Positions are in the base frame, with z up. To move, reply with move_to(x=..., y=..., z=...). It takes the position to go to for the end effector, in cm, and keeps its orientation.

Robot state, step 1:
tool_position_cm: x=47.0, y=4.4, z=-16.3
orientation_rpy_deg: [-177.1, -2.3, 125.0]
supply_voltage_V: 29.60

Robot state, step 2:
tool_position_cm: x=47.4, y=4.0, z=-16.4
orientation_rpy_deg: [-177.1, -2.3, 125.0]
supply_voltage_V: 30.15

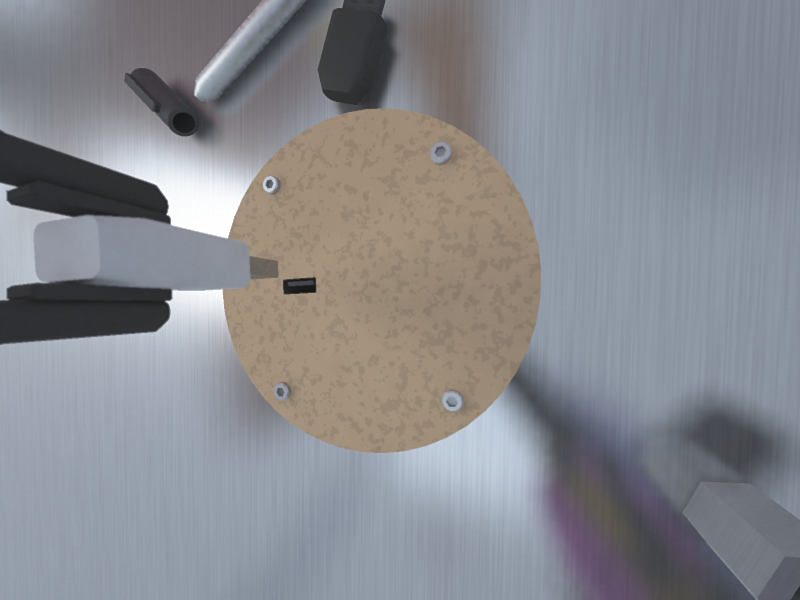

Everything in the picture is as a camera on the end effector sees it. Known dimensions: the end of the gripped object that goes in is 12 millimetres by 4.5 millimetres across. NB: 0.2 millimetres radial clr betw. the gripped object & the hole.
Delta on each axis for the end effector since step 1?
x=0.4, y=-0.4, z=-0.1
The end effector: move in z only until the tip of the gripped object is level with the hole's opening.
move_to(x=47.4, y=4.0, z=-18.1)
